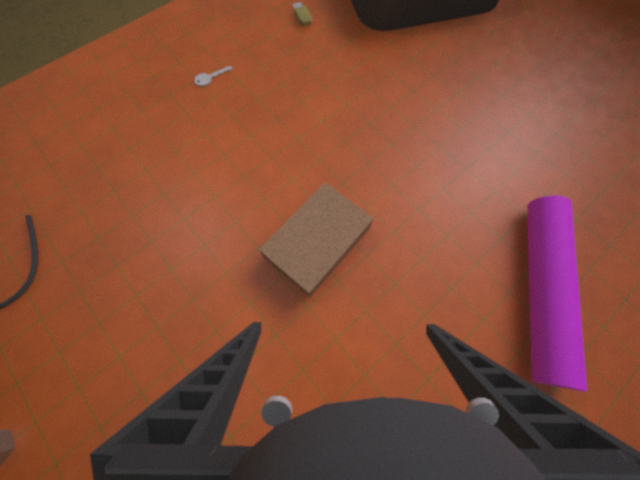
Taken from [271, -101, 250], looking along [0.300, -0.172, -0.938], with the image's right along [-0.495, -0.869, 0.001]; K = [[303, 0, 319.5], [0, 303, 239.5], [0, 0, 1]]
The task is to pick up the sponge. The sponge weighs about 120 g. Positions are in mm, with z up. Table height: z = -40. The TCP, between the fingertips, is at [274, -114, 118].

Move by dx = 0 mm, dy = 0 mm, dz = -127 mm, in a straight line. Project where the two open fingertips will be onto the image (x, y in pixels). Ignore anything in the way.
[289, 339] and [374, 339]

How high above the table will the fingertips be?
31 mm

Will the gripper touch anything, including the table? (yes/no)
no
